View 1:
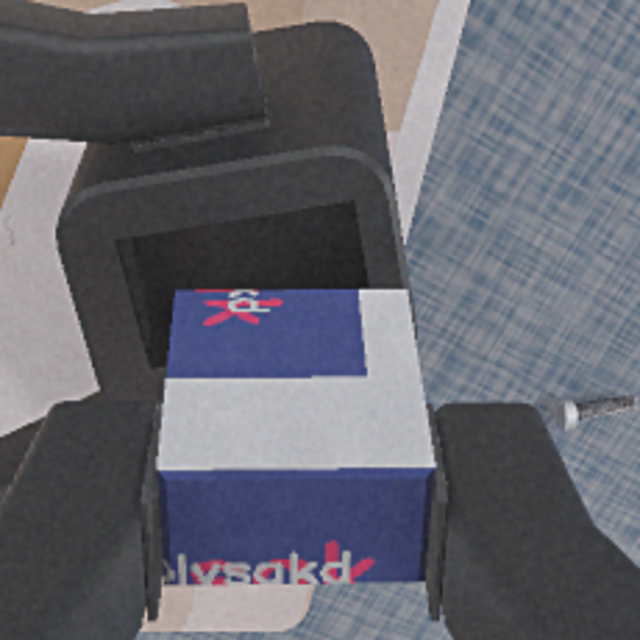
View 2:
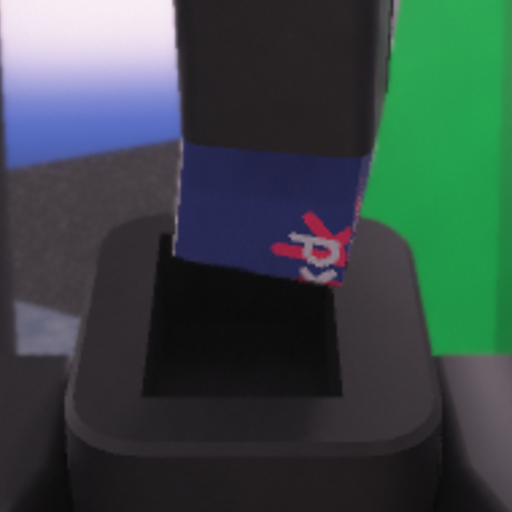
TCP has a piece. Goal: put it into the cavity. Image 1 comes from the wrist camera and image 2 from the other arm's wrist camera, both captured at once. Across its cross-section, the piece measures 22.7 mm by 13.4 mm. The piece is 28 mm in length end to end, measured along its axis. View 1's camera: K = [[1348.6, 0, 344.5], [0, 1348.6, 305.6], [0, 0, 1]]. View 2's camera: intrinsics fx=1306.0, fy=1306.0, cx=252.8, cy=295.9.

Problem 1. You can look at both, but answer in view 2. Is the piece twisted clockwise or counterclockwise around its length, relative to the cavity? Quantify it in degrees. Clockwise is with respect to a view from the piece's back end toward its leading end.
Clockwise, 10.8°
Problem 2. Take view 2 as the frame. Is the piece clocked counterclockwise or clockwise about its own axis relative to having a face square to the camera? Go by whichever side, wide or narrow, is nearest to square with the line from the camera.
Clockwise
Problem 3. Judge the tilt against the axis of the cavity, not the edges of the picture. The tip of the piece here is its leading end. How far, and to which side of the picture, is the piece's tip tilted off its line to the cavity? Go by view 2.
5.5° to the left
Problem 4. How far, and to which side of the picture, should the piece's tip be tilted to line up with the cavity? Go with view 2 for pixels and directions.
5.5° to the right
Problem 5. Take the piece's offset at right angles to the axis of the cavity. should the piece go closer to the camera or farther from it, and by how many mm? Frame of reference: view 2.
closer to the camera, 4.0 mm
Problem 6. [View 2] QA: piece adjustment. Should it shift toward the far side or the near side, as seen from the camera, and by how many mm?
Near side, 4.0 mm
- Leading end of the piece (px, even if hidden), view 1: x=291, y=341
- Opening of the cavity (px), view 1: x=248, y=287
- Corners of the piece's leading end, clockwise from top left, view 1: x=183, y=292, x=398, y=291, x=393, y=387, x=188, y=389
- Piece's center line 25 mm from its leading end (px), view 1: x=295, y=508
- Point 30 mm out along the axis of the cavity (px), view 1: x=237, y=448
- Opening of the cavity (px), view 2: x=243, y=307
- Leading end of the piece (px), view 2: x=280, y=209
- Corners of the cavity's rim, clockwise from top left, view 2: x=160, y=232, x=327, y=232, x=343, y=396, x=141, y=396
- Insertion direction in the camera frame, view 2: [0.00, 0.83, 0.55]
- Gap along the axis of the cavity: 7.3 mm
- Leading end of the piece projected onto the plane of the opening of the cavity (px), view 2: x=279, y=281
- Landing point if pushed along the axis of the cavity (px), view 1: x=291, y=307
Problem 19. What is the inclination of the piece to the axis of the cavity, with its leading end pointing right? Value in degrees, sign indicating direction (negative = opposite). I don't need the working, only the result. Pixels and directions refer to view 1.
-1.4
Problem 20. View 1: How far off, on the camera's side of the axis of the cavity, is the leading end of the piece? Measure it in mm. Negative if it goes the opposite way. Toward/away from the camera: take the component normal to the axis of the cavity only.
-2.2
